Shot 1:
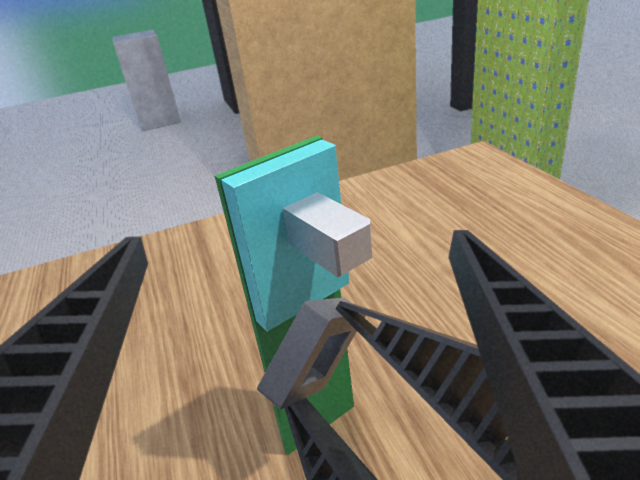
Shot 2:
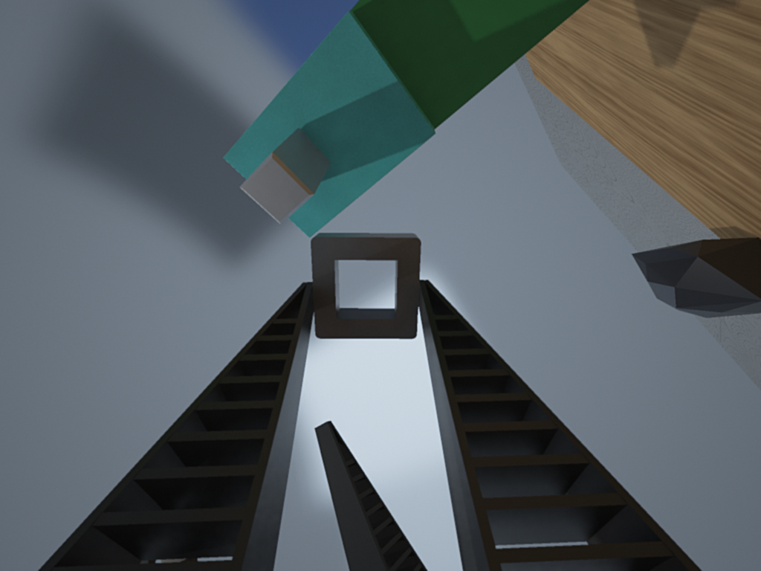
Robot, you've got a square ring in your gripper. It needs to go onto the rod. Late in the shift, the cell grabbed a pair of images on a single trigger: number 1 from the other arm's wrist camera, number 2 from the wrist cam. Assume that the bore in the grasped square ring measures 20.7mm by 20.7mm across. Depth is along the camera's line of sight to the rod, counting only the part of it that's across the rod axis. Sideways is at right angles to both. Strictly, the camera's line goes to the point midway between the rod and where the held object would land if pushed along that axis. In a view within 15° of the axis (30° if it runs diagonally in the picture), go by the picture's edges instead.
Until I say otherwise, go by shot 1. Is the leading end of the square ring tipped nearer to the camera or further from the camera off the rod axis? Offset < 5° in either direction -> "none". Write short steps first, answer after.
If it were straight, the square ring would be seen about 50° from end-on
It's seen about 71° from end-on
Its back end leans 71 - 50 = 21° further from the camera, so its leading end points nearer to the camera
=> Nearer
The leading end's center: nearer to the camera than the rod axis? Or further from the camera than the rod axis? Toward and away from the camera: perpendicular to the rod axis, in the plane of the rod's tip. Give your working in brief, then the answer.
Shot 1: leading end at (303, 340), rod at (355, 249)
Shot 2: leading end at (367, 281), rod at (275, 191)
Let g be the gap along the axis, d the offset away from shot 1's camera, and s the offset downward in shot 1
s ≈ 40.6 mm
In shot 1 it looks 0.7 mm out along the axis: 0.76 g + 0.65 d - 0.08 s = 0.7
In shot 2 it looks 4.8 mm out along the axis: 0.49 g - 0.77 d - 0.41 s = 4.8
Solving: g = 18.8 mm, d = -15.9 mm
=> Nearer
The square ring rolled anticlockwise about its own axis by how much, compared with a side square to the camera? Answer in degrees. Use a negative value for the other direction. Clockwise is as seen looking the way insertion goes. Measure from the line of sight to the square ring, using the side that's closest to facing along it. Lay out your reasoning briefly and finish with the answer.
Across its leading end, its midline runs from (280, 380) to (326, 298)
Square to the camera, that would run from (273, 381) to (332, 300)
So it's rolled about 21° anticlockwise
=> 21
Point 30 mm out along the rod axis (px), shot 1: (407, 280)
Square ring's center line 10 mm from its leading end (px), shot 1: (324, 356)
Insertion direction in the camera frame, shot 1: [-0.60, -0.38, 0.70]
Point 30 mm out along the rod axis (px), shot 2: (245, 230)
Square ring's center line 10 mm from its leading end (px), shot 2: (366, 289)
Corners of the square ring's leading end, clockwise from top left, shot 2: (316, 232), (417, 233), (413, 326), (320, 326)
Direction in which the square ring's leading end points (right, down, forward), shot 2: [-0.01, -0.28, 0.96]
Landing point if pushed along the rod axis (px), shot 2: (371, 254)
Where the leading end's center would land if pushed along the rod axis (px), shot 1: (275, 315)
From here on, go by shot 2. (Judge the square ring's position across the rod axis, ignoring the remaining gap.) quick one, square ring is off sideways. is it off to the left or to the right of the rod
to the right
